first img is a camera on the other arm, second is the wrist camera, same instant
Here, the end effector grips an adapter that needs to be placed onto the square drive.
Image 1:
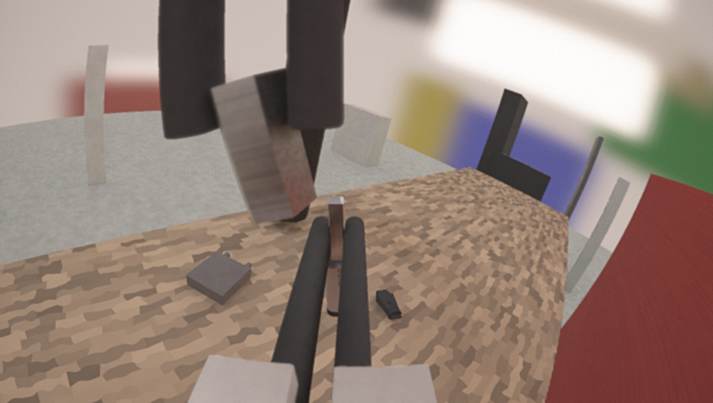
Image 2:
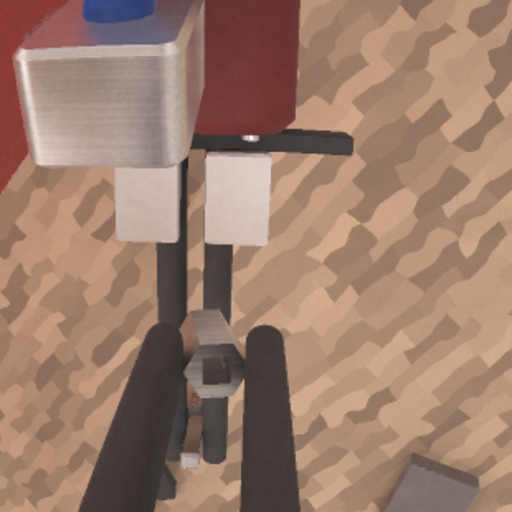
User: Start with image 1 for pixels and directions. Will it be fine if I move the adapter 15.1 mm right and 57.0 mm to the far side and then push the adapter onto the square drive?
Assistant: Not yet. Tilt the adapter's rear end 10° right, pivoting on its leading end. Then make that move, and push it straight on.
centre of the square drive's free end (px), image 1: [335, 198]
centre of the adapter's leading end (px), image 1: [281, 205]
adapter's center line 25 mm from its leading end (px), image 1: [246, 84]
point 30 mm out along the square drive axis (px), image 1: [333, 127]
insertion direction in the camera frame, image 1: [0.00, 0.89, 0.46]
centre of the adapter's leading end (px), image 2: [204, 332]
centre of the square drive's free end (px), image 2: [189, 462]
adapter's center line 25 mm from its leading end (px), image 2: [216, 369]
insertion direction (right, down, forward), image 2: [0.02, -0.27, 0.96]
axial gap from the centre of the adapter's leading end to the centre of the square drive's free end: 27.6 mm
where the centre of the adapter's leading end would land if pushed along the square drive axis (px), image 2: [211, 304]
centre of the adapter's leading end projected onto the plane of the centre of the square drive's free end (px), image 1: [296, 300]
